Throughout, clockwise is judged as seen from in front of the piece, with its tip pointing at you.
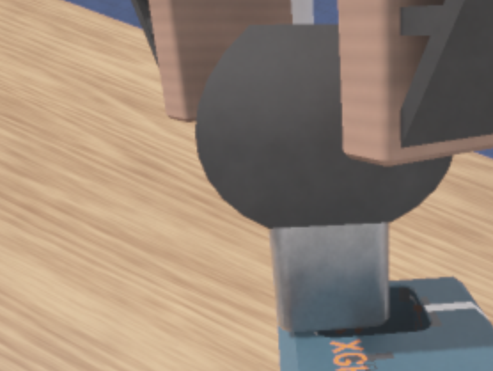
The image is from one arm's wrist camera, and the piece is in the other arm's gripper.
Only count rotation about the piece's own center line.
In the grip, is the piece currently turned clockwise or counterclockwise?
Counterclockwise
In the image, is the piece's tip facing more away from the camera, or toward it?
Away
